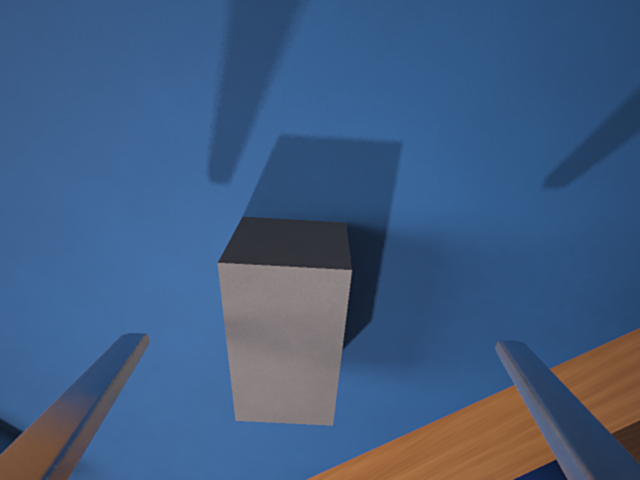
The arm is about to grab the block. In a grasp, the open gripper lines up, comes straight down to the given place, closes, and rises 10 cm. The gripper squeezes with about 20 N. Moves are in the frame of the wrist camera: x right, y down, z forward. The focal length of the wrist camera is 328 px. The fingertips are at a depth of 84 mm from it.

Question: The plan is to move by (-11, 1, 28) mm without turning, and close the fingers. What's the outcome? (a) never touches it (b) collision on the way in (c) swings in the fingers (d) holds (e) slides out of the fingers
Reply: d
